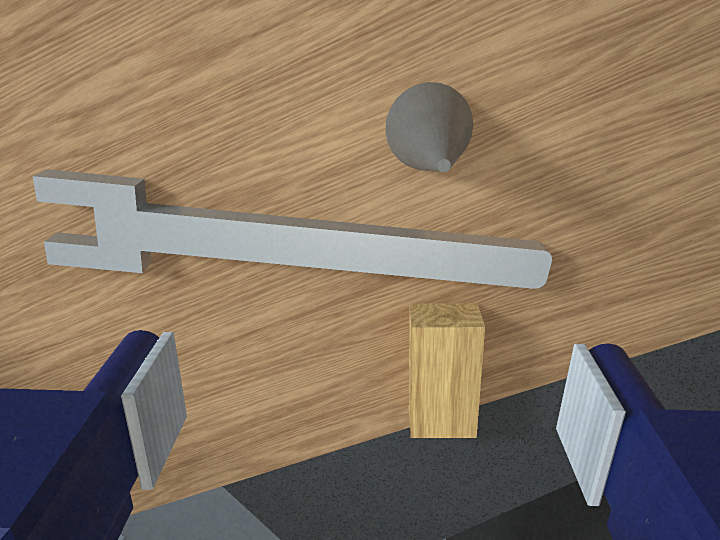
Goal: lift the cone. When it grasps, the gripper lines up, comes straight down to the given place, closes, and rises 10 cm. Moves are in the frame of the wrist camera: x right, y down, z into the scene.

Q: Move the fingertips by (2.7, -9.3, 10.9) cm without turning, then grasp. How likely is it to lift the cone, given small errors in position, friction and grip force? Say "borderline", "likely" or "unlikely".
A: unlikely
